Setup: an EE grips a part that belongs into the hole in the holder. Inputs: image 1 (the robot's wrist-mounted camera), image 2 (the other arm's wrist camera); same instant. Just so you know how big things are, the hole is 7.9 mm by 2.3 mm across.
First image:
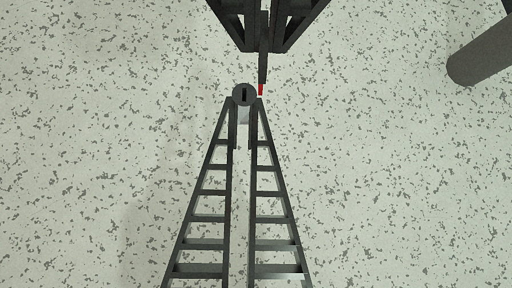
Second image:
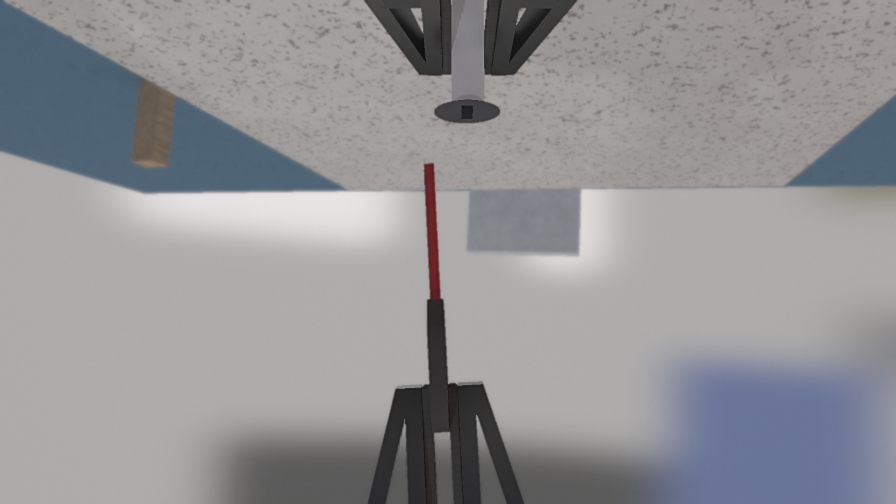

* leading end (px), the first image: (260, 90)
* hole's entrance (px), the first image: (244, 94)
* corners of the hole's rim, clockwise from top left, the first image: (242, 87), (246, 87), (246, 101), (242, 101)
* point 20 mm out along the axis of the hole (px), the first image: (245, 78)
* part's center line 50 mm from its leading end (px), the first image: (264, 31)
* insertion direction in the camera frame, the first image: [-0.07, 0.23, 0.97]
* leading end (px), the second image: (429, 164)
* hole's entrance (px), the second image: (467, 112)
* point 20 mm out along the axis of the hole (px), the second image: (467, 208)
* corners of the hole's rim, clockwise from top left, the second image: (461, 105), (473, 105), (472, 118), (461, 118)
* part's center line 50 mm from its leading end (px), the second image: (441, 421)
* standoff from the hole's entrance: 11.6 mm
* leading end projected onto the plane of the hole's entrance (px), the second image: (429, 107)
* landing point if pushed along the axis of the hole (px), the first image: (258, 99)

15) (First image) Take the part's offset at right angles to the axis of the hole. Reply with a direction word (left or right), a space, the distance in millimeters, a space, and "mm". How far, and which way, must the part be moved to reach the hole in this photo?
left 7.8 mm

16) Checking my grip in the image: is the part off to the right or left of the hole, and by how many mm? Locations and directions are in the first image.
Right, 7.8 mm

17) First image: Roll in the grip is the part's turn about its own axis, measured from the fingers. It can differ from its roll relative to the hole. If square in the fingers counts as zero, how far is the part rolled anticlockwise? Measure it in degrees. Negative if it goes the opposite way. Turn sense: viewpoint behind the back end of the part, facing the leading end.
0

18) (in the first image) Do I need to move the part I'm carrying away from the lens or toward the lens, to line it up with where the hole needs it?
I need to move it away from the lens.

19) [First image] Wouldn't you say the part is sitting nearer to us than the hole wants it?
Yes

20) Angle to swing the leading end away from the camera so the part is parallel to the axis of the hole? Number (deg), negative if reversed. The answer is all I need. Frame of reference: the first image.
0

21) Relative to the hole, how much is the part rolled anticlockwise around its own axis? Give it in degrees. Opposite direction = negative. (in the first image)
0

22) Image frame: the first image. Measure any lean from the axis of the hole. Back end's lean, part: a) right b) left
b

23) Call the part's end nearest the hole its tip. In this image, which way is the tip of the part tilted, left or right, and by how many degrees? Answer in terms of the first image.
Right, 3 degrees

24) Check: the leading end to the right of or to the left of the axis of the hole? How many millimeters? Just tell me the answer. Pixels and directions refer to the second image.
left, 7.6 mm
